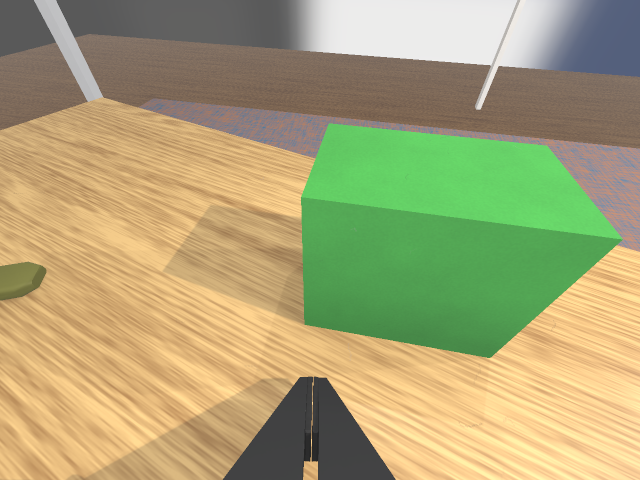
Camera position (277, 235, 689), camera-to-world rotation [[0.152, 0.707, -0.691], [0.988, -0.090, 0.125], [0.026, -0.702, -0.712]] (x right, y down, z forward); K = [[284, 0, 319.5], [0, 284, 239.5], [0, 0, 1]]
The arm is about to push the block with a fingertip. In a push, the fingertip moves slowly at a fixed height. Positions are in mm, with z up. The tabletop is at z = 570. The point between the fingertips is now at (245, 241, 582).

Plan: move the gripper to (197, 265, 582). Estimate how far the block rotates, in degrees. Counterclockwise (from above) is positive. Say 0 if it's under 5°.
-24

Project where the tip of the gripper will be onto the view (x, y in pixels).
(349, 274)
